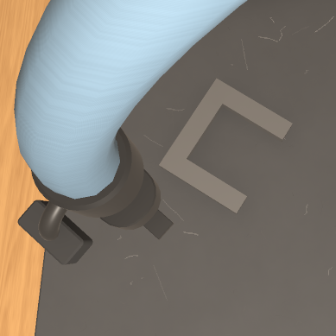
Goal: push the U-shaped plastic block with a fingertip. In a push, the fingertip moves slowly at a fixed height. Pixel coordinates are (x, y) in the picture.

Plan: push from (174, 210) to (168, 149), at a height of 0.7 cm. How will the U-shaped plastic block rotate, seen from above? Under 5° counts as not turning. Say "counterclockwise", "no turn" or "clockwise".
clockwise
